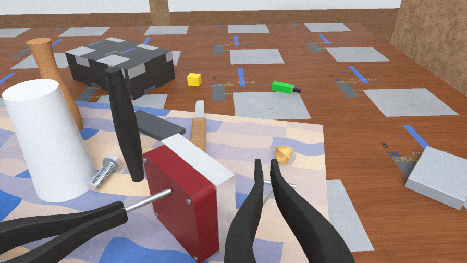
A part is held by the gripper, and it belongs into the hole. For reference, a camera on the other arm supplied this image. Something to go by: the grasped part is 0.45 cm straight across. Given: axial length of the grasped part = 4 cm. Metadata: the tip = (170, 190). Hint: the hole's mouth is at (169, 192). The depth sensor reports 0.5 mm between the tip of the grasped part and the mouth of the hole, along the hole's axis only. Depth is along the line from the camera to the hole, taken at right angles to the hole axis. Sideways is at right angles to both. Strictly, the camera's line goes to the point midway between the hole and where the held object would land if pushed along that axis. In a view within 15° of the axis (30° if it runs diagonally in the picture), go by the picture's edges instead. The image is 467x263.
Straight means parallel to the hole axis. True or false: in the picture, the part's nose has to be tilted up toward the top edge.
True
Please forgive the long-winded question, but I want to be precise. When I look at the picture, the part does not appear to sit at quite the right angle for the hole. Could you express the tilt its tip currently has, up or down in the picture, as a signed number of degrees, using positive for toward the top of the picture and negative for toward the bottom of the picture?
-6°
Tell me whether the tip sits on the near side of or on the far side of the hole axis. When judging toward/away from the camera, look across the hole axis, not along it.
near side
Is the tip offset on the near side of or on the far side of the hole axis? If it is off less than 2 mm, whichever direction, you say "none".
near side
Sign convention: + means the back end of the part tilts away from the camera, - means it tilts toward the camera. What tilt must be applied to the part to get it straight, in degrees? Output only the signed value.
-9
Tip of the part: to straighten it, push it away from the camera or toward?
Away
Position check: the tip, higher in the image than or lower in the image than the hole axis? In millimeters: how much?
higher, 1.0 mm
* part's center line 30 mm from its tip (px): (128, 209)
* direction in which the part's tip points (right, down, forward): [0.85, -0.33, 0.41]
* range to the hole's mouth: 23.3 cm
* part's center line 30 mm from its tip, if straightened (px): (130, 212)
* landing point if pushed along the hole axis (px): (171, 190)
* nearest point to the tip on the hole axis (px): (168, 193)
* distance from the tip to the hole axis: 6.2 mm
